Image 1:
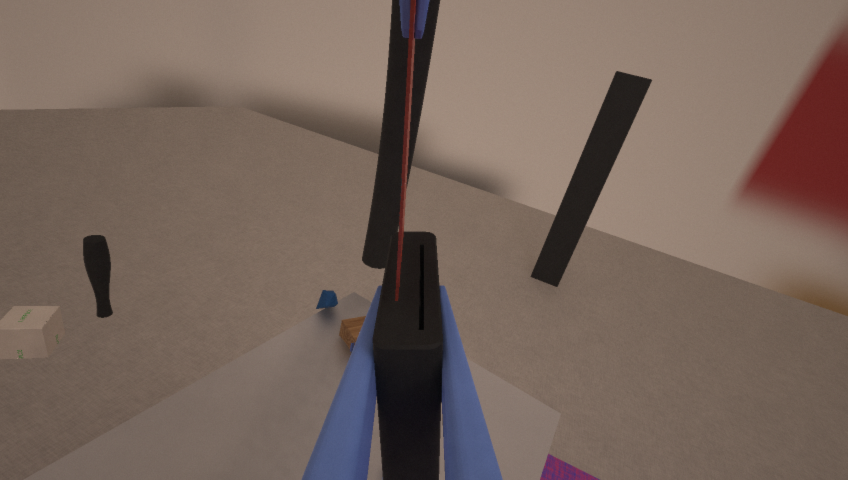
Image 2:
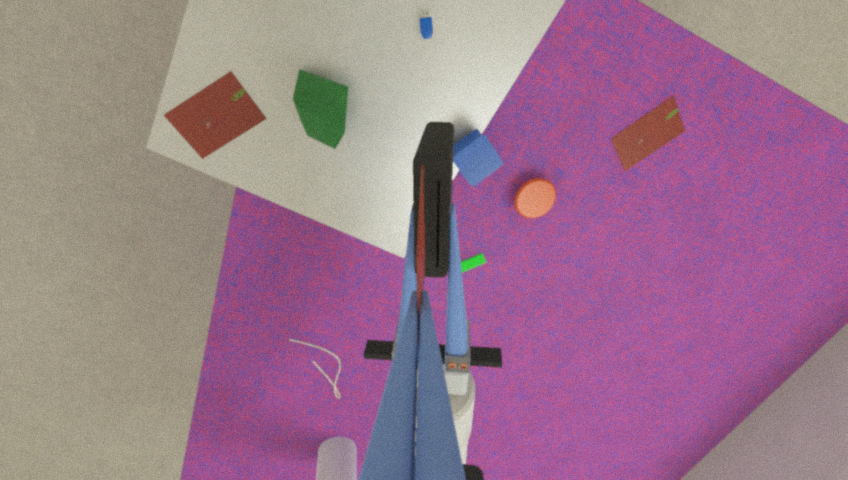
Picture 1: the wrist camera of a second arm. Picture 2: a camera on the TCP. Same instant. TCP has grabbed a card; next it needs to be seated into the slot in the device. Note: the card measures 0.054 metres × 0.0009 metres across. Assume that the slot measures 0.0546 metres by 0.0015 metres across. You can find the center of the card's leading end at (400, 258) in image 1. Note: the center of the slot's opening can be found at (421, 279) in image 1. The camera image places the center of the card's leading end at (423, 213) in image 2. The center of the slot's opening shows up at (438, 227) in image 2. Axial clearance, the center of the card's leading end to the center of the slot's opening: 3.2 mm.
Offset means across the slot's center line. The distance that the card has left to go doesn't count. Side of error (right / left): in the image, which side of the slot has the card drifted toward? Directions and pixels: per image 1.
Left

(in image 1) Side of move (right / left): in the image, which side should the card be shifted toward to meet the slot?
Right

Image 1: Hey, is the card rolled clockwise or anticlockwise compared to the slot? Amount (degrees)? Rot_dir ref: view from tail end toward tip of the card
1 deg anticlockwise

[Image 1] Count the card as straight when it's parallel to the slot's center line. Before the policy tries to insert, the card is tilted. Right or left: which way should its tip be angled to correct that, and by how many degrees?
Right, 4 degrees

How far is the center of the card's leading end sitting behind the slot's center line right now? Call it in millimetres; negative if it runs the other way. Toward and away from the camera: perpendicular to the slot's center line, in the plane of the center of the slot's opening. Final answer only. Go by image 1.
10

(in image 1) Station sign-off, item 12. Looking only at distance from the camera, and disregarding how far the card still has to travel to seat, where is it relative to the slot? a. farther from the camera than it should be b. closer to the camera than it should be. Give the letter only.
a
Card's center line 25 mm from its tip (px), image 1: (403, 194)
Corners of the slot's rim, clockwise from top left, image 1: (420, 245), (423, 245), (423, 327), (418, 327)
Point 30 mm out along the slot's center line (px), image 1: (421, 198)
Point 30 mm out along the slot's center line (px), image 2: (434, 255)
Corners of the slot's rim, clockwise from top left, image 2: (437, 182), (440, 182), (438, 267), (436, 266)
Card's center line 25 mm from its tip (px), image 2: (422, 236)
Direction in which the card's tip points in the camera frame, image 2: [0.01, -0.51, 0.86]
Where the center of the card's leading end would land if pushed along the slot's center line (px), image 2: (423, 210)
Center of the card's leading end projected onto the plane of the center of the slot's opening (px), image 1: (400, 265)

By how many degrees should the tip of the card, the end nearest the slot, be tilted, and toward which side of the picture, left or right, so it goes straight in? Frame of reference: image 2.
4° to the right

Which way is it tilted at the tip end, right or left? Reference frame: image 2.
left
